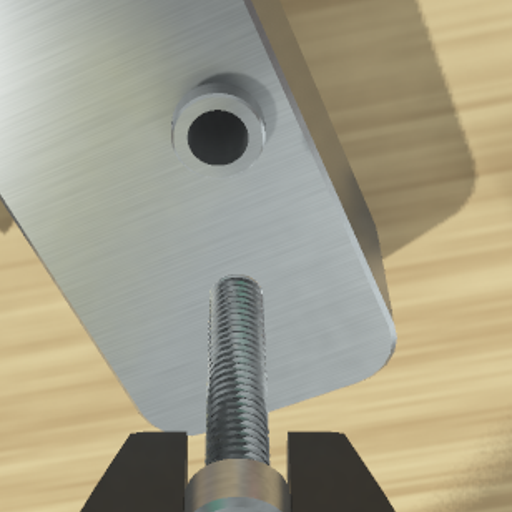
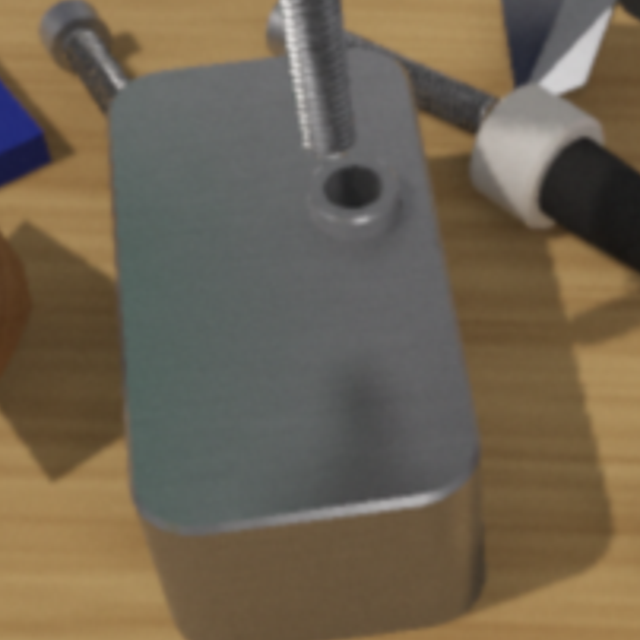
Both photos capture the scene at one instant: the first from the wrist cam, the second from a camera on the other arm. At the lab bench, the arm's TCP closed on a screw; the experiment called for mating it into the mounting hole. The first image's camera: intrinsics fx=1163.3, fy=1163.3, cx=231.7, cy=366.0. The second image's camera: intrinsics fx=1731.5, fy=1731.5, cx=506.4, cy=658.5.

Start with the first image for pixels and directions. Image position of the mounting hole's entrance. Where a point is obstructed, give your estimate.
(217,138)
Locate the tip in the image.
(236,295)
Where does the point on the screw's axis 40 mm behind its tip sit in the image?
(237,488)
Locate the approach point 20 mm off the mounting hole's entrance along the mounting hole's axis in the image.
(216,204)
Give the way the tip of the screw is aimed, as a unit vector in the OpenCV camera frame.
[0.00, -0.62, 0.79]
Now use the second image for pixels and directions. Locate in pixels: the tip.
(329,140)
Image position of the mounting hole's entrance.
(353,187)
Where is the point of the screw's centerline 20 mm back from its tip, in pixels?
(313,22)
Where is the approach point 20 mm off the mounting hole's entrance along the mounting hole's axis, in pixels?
(341,84)
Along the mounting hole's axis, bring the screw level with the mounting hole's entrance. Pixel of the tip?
(344,254)
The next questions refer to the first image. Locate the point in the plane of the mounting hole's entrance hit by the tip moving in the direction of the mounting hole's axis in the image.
(236,215)
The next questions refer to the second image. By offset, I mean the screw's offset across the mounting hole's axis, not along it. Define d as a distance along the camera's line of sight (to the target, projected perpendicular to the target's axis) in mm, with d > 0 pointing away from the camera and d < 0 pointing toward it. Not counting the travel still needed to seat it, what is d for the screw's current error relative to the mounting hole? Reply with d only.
-14
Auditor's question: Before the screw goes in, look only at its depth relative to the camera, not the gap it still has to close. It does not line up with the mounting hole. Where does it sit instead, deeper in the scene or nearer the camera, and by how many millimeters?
Nearer the camera, 14 mm
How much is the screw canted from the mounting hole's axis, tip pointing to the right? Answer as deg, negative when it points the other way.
0
